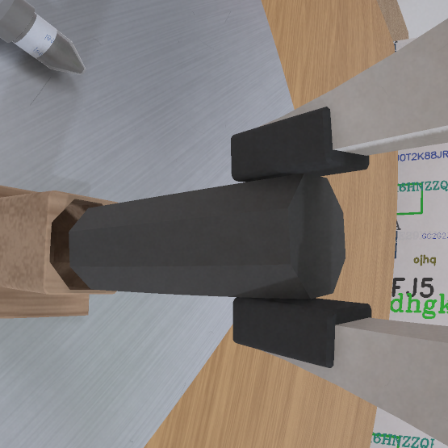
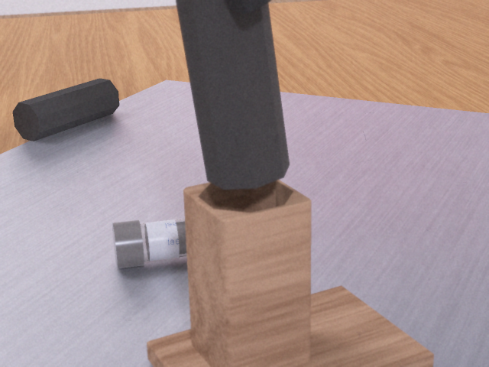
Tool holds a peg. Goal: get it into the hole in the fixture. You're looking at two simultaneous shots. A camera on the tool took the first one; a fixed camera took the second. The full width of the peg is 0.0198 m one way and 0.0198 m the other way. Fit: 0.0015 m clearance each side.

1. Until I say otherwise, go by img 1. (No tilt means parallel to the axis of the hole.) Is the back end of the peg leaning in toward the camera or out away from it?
toward
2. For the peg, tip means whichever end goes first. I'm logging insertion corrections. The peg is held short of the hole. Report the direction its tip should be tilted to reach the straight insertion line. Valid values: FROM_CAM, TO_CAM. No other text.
TO_CAM
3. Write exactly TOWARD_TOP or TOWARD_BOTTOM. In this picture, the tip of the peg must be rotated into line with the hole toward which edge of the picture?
TOWARD_TOP
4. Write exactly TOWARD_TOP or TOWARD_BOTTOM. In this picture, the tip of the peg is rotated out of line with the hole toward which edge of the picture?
TOWARD_BOTTOM
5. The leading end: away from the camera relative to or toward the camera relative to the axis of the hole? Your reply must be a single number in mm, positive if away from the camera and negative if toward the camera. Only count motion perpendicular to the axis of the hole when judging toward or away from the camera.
+1
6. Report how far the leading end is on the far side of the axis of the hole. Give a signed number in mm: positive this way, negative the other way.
+1
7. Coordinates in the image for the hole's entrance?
[86, 245]
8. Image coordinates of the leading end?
[102, 248]
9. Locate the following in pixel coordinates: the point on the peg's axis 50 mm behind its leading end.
[275, 238]
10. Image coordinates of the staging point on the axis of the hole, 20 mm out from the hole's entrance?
[143, 245]
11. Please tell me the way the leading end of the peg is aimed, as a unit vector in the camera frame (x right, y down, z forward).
[-0.72, 0.08, 0.69]
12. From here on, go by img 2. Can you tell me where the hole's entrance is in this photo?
[246, 193]
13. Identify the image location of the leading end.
[248, 172]
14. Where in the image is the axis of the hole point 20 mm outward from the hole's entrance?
[244, 118]
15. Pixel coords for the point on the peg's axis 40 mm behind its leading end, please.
[224, 15]
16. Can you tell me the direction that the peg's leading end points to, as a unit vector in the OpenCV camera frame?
[0.14, 0.91, 0.38]
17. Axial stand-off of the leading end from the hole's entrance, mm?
6 mm
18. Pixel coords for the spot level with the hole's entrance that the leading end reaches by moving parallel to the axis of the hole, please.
[249, 194]
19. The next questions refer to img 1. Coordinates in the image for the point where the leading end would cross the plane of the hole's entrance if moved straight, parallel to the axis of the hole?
[87, 248]
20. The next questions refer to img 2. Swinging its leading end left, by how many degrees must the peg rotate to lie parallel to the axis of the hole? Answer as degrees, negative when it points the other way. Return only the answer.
+7
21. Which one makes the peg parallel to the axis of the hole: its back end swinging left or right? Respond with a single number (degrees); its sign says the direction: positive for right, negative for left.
+7
